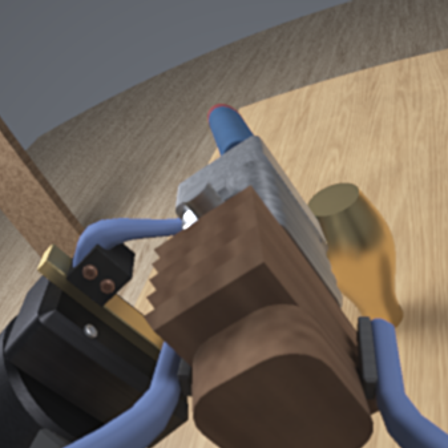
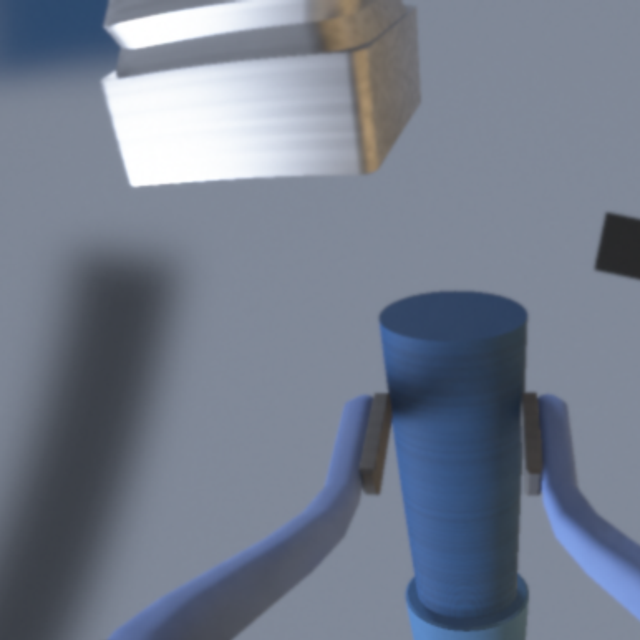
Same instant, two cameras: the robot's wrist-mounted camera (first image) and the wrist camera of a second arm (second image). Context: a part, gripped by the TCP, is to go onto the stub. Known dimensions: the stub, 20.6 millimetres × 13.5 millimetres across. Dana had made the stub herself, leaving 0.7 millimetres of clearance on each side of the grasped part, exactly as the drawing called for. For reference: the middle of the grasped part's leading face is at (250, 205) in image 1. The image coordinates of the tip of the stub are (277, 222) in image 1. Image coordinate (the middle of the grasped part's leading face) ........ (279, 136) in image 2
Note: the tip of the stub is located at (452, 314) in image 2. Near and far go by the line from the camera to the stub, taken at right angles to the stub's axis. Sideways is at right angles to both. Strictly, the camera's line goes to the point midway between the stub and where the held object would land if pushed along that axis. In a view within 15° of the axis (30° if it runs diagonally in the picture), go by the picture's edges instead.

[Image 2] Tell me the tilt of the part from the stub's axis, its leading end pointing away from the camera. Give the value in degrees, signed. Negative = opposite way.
6
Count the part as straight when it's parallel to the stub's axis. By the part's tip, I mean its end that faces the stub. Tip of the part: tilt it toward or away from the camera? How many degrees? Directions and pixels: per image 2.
Toward, 6°
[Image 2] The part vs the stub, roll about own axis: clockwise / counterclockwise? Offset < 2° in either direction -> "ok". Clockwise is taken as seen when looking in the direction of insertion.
clockwise
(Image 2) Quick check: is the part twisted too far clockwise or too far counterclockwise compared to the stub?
clockwise
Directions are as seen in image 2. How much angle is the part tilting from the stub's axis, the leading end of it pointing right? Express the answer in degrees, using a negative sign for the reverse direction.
1
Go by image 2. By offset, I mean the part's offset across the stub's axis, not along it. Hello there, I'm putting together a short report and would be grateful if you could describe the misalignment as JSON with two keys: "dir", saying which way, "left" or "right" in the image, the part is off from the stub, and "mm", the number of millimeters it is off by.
{"dir": "left", "mm": 20.2}
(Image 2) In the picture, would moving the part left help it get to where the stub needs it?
No
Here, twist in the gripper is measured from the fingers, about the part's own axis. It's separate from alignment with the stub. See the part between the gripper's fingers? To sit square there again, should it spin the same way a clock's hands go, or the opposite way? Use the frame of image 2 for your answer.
It should spin the same way as a clock's hands, by 30°.
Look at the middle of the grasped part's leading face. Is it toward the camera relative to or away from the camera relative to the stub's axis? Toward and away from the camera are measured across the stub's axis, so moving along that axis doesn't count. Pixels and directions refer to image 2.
away
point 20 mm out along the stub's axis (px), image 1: (291, 249)
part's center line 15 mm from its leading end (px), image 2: (261, 21)
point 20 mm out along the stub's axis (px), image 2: (447, 176)
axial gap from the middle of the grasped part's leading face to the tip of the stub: 26.2 mm
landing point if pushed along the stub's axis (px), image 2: (307, 313)
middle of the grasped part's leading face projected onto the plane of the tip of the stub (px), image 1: (237, 175)
